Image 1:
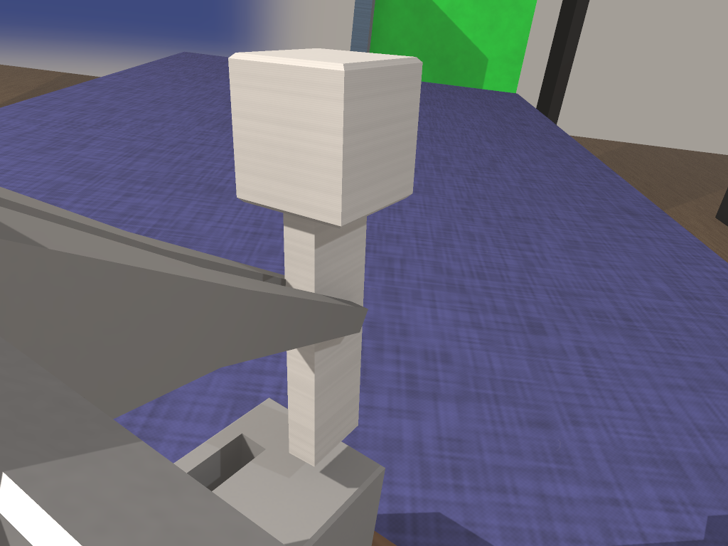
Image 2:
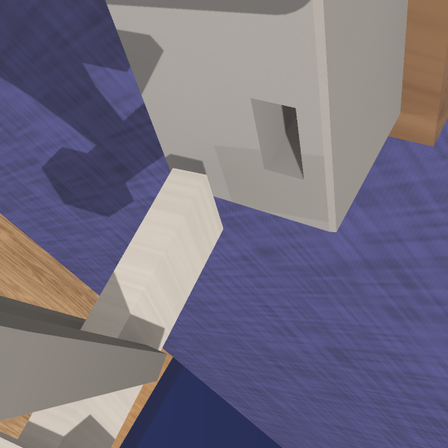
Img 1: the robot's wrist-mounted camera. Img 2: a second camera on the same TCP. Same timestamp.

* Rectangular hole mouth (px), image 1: x=226, y=461
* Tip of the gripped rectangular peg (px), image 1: x=324, y=438
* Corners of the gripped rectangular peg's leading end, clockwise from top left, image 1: x=289, y=452, x=334, y=413, x=358, y=425, x=314, y=466
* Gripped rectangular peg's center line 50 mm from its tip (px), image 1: x=326, y=265
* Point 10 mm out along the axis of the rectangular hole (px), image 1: x=226, y=432
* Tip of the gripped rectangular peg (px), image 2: x=199, y=199
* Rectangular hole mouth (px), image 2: x=278, y=141
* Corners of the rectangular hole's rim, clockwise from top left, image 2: x=250, y=97, x=295, y=108, x=304, y=180, x=264, y=169
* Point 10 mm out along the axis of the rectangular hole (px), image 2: x=255, y=180
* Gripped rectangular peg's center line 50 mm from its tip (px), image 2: x=94, y=393
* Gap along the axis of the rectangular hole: 7.2 mm
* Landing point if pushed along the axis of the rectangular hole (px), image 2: x=214, y=175
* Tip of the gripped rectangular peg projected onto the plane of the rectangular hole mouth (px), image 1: x=322, y=458
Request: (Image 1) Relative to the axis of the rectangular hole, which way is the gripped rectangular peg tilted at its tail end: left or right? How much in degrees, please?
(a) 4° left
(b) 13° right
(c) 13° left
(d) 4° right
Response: a
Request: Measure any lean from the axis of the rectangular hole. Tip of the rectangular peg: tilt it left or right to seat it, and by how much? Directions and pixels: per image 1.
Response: Left by 4°
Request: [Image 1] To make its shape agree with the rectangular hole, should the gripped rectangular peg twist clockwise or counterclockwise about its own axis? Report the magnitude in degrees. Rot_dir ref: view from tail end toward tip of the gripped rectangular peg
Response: Clockwise, 1°
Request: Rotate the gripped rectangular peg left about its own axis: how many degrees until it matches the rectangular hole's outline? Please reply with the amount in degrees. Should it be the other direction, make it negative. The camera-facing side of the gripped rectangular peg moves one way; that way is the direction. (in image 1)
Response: 1
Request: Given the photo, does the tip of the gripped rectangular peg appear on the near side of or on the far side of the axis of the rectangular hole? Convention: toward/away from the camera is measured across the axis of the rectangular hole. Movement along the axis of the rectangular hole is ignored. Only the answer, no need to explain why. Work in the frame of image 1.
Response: Far side
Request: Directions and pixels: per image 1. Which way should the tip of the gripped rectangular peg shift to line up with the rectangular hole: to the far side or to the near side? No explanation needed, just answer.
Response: Near side
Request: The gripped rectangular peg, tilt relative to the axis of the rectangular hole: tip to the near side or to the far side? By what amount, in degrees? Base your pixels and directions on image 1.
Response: Near side, 2°
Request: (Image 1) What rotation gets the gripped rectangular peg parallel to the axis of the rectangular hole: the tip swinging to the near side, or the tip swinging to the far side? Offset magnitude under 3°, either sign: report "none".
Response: none
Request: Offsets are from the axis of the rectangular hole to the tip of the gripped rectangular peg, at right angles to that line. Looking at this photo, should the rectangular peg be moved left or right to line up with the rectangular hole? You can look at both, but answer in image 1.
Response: It should be moved left.
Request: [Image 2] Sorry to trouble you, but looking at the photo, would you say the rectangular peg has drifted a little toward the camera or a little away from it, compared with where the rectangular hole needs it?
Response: away
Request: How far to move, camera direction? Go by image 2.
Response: 24.0 mm toward the camera.
